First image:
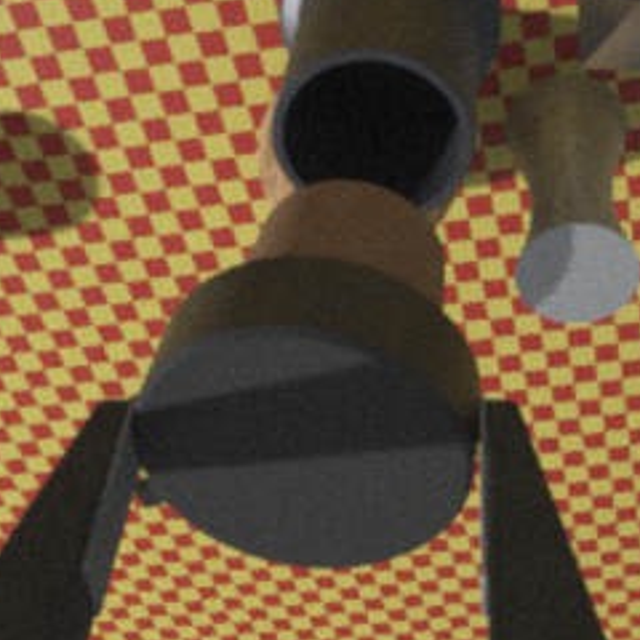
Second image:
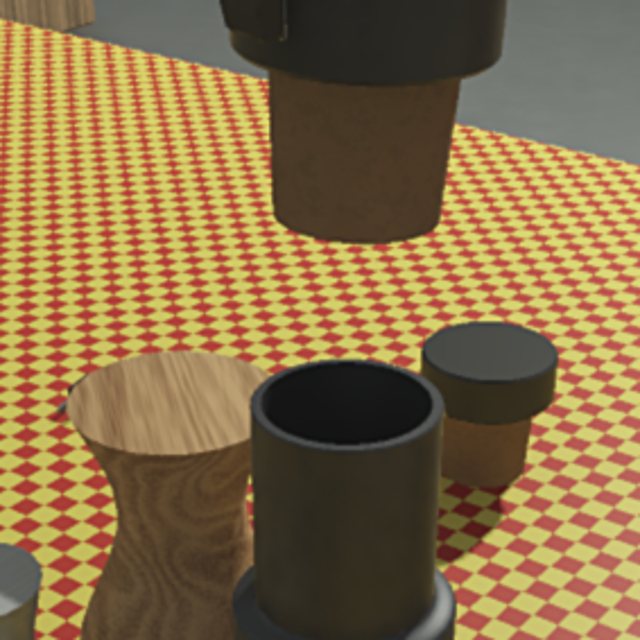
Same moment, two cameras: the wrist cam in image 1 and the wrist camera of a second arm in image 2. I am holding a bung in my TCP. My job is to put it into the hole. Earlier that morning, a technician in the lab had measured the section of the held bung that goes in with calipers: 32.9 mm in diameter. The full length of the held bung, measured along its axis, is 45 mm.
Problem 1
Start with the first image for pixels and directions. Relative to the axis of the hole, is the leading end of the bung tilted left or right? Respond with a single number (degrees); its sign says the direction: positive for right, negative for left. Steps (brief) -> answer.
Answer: Leading end at [352, 259]
30 mm back along its center line: [320, 386]
If it were straight, that would be at [332, 386]
The difference has a component of 11.7 px left
At about 7.07 px/mm, that's 11.7 / 7.07 = 1.7 mm
Its tail end leans asin(1.7 / 30) = 3° that way, so its leading end points right
Answer: 3
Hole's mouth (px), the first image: [372, 141]
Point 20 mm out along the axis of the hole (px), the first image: [363, 202]
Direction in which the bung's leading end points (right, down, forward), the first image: [0.08, -0.63, 0.77]
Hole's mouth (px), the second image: [346, 401]
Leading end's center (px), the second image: [356, 214]
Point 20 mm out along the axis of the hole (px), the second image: [348, 307]
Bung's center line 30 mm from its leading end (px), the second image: [366, 42]
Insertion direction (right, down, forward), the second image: [0.01, 0.81, 0.59]
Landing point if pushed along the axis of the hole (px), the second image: [353, 404]
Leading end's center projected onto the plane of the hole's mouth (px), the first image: [371, 133]
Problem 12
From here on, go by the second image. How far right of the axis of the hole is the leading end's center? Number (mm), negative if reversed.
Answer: 1.3
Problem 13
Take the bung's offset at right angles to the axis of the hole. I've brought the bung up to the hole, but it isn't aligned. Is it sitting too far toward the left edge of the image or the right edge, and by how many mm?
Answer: The right edge, 1.3 mm
